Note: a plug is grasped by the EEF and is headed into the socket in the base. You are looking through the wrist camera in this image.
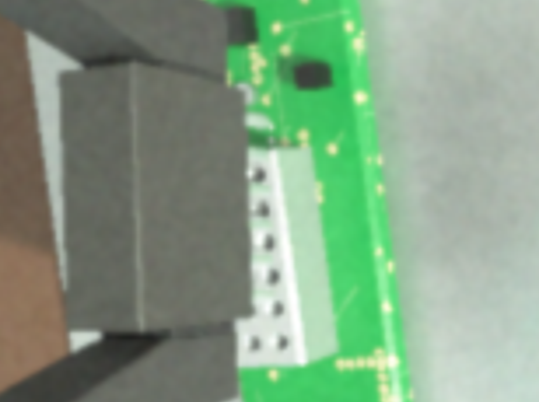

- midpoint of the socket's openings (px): (254, 260)
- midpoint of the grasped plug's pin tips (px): (250, 208)
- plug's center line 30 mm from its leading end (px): (128, 200)
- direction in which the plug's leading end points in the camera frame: [0.43, 0.00, 0.90]
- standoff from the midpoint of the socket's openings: 4 mm
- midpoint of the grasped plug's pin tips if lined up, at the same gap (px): (241, 263)
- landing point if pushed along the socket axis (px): (264, 207)
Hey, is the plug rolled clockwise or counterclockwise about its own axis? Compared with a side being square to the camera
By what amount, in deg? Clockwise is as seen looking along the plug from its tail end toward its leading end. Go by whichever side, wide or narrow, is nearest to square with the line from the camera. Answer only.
counterclockwise, 6°
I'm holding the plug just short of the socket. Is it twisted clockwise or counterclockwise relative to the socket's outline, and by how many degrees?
Clockwise, 3 degrees.
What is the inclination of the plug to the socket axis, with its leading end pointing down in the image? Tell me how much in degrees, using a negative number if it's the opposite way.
5
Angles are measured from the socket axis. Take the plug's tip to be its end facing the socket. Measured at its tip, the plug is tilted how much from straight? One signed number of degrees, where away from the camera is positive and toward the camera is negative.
+6°
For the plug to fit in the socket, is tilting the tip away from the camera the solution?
No
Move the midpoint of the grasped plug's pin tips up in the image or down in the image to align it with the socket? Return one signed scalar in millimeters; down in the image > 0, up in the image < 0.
8
